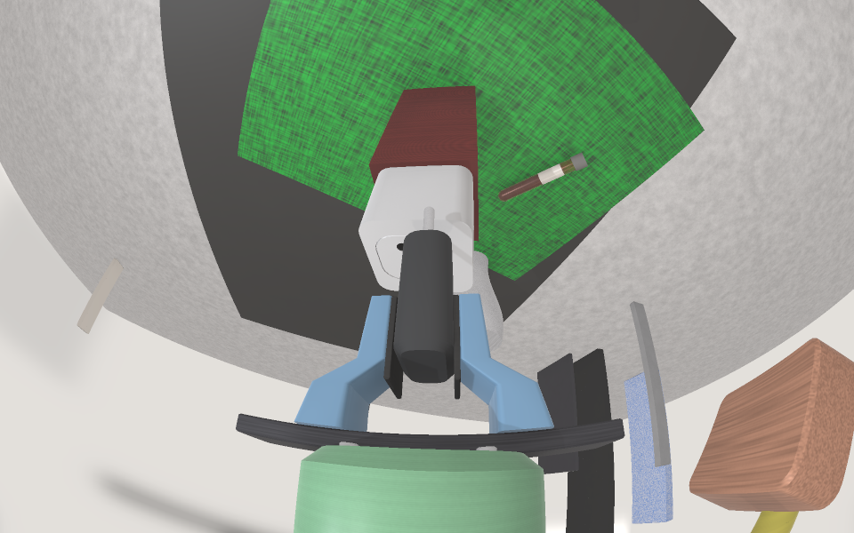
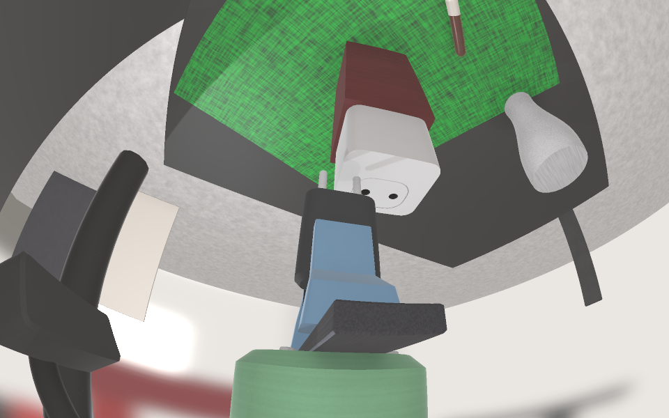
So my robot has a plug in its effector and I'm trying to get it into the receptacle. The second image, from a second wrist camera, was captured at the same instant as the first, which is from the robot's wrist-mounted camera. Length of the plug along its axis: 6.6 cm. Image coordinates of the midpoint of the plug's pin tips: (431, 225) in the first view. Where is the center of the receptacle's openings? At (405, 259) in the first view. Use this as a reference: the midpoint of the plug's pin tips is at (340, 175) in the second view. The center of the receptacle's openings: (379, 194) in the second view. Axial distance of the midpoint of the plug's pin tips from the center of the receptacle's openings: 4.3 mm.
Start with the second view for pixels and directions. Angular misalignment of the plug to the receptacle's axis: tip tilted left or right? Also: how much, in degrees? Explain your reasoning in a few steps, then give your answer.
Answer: Tip at (340, 175)
30 mm back along its center line: (339, 218)
If it were straight, that would be at (338, 221)
The difference has a component of 1.4 px right
At about 2.04 px/mm, that's 1.4 / 2.04 = 0.7 mm
Its tail end leans asin(0.7 / 30) = 1° that way, so its tip points left
Answer: left, 1 deg

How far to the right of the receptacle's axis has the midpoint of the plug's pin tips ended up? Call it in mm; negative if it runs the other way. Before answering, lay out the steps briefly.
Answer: Tip at (340, 175), receptacle at (379, 194)
Gap along the axis ≈ 4.3 mm
Pushed straight in, it lands at (340, 169)
Its miss has a component of 38.4 px left
Scale that way ≈ 1.65 px/mm
Offset = 38.4 / 1.65 = 23.3 mm
Answer: -23.3

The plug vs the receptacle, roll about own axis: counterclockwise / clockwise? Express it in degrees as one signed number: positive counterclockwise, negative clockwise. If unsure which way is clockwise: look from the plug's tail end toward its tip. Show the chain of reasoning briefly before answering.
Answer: Across its tip, its midline runs from (319, 171) to (360, 178)
Matched to the receptacle, that would run from (319, 172) to (360, 178)
So it's rolled about 2° clockwise
Answer: -2

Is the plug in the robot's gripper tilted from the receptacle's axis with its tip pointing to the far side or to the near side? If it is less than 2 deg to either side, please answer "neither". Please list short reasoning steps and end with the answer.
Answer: If it were straight, the plug would be seen about 48° from end-on
It's seen about 44° from end-on
Its tail end leans 48 - 44 = 4° to the near side, so its tip points to the far side
Answer: far side

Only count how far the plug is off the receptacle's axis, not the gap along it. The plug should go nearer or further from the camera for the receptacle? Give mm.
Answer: Further, 24.0 mm.

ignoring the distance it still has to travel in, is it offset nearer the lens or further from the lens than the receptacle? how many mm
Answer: nearer the lens, 24.0 mm
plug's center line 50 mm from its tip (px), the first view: (427, 326)
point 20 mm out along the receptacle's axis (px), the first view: (399, 290)
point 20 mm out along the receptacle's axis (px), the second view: (381, 220)
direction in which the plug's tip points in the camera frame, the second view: [0.03, -0.78, 0.62]
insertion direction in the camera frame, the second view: [0.05, -0.83, 0.56]
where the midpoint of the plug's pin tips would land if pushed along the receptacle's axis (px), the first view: (431, 218)

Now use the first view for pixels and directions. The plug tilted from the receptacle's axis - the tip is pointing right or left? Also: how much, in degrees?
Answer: left, 4 deg

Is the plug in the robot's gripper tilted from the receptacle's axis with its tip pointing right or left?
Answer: left
